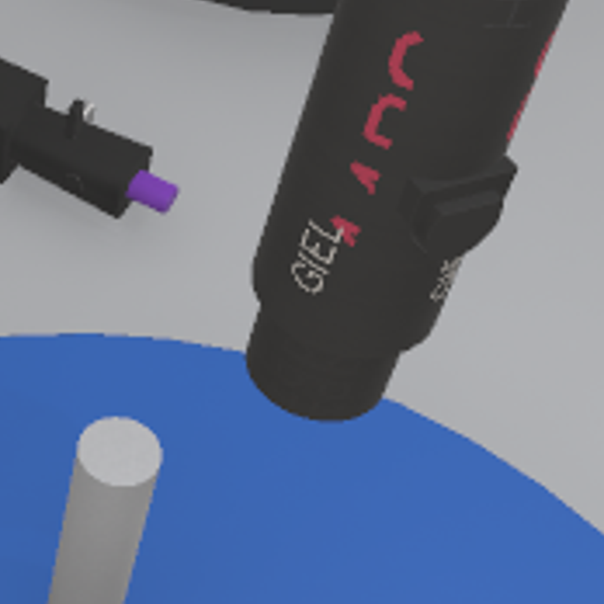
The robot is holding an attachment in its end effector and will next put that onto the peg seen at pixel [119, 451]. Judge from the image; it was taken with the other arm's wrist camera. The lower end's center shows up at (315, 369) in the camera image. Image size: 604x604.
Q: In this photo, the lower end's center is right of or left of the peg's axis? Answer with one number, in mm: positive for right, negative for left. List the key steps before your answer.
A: Lower end at (315, 369), peg at (119, 451)
Gap along the axis ≈ 0.9 mm
Pushed straight on, it lands at (313, 374)
Its miss has a component of 162.9 px right
Scale that way ≈ 9.43 px/mm
Offset = 162.9 / 9.43 = 17.3 mm
Answer: +17.3

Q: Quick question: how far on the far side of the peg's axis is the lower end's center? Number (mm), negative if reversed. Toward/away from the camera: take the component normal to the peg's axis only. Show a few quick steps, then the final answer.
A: Lower end at (315, 369), peg at (119, 451)
Gap along the axis ≈ 0.9 mm
Pushed straight on, it lands at (313, 374)
Its miss has a component of 128.5 px away from the camera
Scale that way ≈ 7.4 px/mm
Offset = 128.5 / 7.4 = 17.4 mm
Answer: +17.4

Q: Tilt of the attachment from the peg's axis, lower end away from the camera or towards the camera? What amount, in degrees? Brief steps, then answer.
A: If it were straight, the attachment would be seen about 41° from end-on
It's seen about 46° from end-on
Its rear end leans 46 - 41 = 5° away from the camera, so its lower end points towards the camera
Answer: 5 degrees towards
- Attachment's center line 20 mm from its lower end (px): (366, 230)
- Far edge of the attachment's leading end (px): (327, 322)
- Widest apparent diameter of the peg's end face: 85 px
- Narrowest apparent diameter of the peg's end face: 68 px
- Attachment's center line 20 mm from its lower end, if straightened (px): (361, 243)
